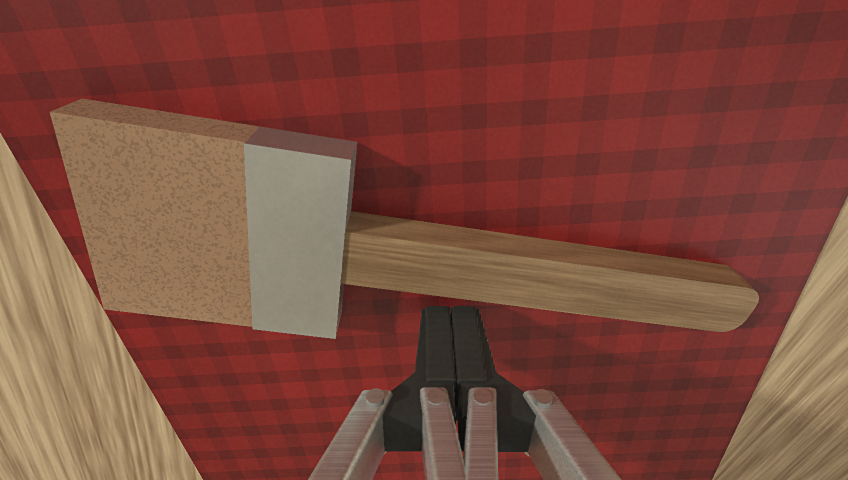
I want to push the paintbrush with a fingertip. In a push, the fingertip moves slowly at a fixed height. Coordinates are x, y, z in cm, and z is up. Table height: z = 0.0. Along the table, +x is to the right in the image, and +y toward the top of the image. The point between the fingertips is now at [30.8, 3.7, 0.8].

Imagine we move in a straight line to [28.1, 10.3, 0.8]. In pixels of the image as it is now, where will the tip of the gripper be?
[349, 128]

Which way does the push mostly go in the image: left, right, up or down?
up

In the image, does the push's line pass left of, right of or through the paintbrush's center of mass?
Right of it

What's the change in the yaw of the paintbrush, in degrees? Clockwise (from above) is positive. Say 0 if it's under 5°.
-39

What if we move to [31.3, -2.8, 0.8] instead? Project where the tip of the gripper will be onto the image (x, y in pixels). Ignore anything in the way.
[456, 445]

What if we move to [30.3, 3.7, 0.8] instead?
[435, 326]

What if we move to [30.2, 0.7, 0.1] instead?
[429, 373]

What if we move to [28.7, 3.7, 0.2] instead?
[385, 315]

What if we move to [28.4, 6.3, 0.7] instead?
[371, 261]
